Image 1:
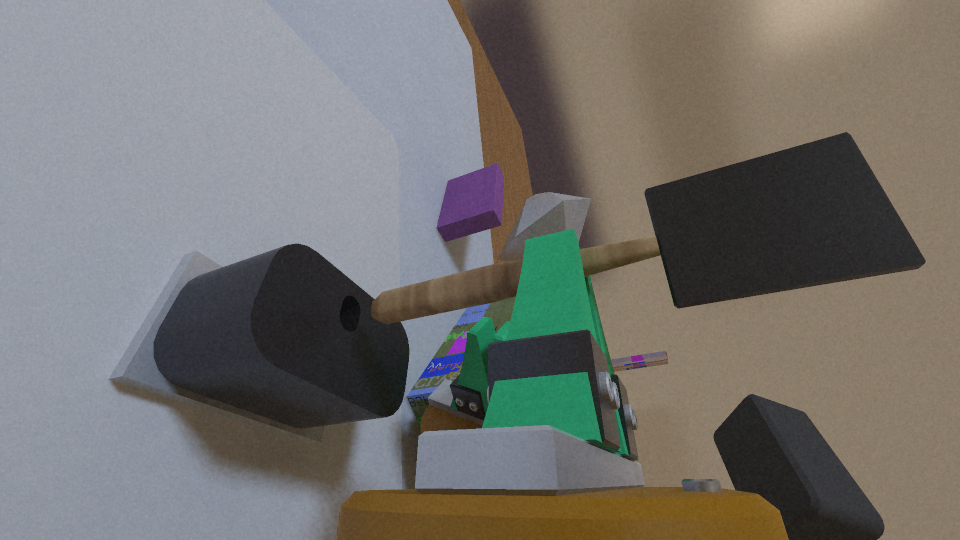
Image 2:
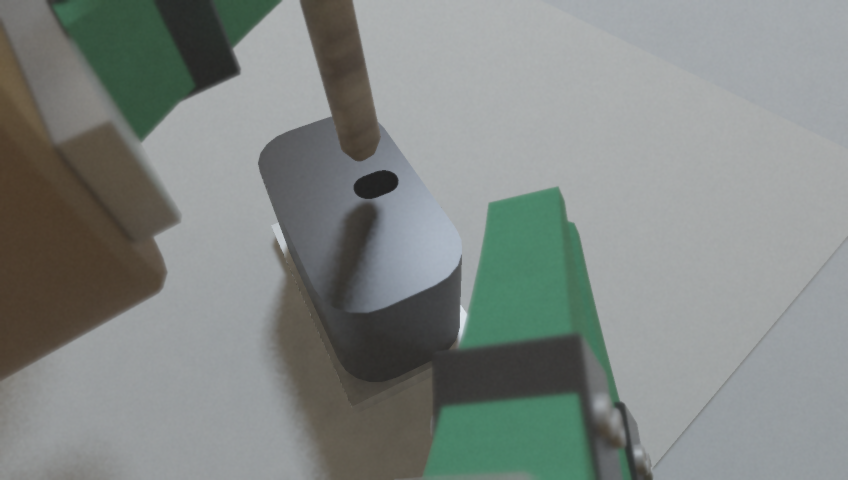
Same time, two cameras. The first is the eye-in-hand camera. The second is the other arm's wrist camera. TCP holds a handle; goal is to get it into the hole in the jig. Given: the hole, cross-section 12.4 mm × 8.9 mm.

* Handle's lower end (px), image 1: [376, 309]
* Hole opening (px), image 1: [350, 313]
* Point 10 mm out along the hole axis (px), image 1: [375, 307]
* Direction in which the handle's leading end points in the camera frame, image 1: [-0.89, 0.23, 0.39]
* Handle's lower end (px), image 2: [363, 153]
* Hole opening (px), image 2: [376, 184]
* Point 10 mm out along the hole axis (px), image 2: [372, 156]
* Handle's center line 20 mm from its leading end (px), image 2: [347, 86]
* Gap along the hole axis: 11.2 mm
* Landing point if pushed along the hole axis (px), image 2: [368, 184]
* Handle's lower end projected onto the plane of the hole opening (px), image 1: [347, 316]

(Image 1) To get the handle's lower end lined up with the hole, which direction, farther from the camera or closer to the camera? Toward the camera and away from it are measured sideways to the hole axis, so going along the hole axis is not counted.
Farther

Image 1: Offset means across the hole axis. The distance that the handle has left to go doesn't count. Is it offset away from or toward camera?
Toward

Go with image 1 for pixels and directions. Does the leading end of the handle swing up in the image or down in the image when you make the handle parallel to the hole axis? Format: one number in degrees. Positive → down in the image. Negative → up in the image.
1

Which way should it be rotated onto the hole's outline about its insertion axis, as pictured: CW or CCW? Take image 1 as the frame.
CW

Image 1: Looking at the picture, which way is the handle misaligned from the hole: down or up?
Down

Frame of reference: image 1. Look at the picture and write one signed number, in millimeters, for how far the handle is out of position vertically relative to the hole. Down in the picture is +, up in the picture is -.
+0.8 mm

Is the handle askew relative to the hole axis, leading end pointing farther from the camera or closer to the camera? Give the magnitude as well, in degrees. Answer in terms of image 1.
4° farther

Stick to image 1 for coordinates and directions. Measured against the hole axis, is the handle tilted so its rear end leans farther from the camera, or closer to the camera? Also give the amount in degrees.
4° closer

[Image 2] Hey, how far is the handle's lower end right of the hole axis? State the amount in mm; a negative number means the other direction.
-1.9

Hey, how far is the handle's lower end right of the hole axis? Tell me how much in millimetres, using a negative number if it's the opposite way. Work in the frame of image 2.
-1.9
